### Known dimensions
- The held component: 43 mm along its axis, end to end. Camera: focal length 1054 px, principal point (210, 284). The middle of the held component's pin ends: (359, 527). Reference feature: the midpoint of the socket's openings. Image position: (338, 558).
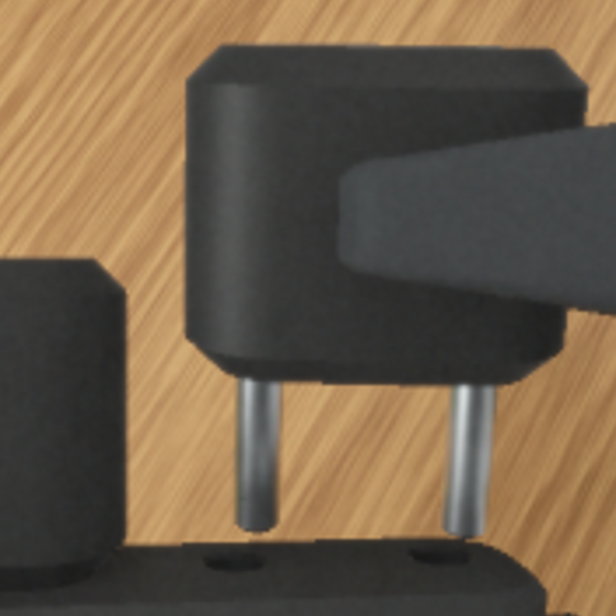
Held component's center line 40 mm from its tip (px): (381, 86)
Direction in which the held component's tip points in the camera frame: [-0.01, 0.97, 0.24]
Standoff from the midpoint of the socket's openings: 2.5 mm

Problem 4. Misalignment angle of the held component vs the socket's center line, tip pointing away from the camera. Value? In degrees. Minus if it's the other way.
11.2

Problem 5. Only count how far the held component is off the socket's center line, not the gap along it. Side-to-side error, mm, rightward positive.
1.8 mm

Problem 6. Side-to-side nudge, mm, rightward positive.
-1.8 mm

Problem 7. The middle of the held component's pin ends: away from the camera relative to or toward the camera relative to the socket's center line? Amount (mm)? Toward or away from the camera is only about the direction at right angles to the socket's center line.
Away, 1.6 mm

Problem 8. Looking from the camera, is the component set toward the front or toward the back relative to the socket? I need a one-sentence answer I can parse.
It is set toward the back.

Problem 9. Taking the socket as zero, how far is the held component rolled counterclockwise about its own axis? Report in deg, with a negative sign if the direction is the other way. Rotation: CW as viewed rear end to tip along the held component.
-7.6

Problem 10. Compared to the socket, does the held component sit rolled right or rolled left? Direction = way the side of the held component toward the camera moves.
Left

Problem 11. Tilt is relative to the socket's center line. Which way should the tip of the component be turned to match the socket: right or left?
Right

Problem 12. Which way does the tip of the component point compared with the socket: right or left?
Left

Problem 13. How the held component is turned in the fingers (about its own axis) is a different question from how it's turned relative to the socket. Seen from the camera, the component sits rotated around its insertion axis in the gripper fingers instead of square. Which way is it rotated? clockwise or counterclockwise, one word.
clockwise
